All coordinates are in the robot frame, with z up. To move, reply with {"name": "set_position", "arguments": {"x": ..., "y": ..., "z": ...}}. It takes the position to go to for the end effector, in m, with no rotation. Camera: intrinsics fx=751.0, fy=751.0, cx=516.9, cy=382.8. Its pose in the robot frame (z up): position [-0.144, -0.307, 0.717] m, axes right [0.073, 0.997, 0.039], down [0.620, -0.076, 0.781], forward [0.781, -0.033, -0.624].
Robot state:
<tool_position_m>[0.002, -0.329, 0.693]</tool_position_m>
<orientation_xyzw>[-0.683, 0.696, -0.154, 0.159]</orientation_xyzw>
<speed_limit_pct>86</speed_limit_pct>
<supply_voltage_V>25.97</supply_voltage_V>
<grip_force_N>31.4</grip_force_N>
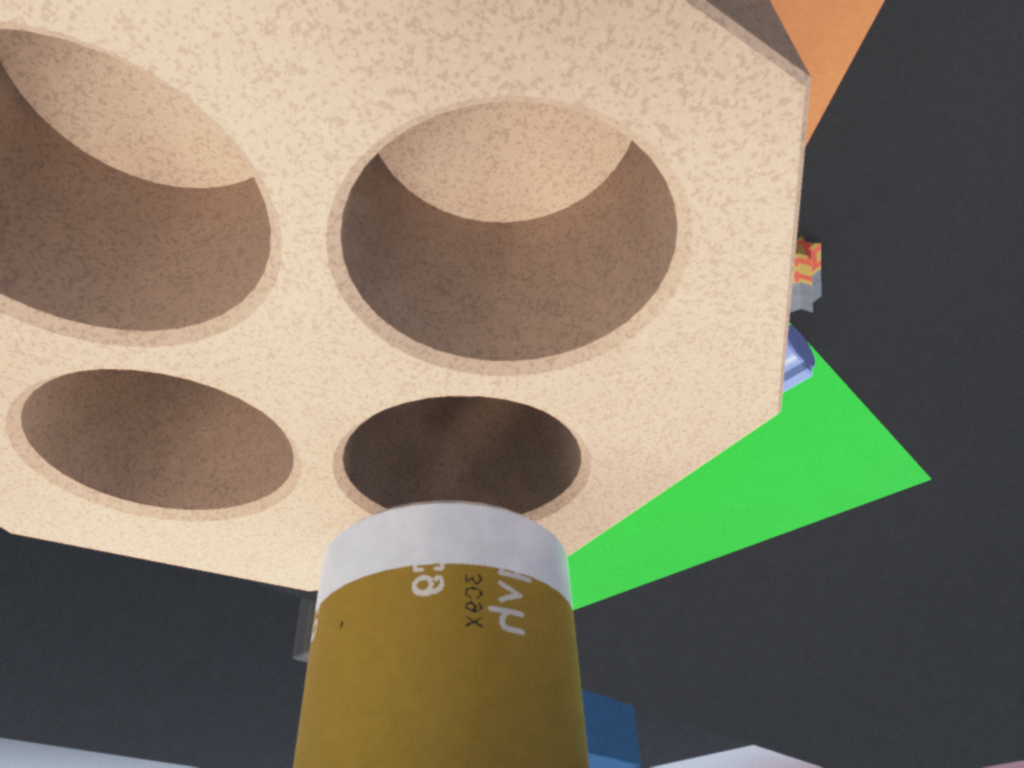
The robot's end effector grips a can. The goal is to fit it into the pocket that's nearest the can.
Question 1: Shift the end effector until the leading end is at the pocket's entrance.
{"name": "set_position", "arguments": {"x": -0.002, "y": -0.325, "z": 0.674}}
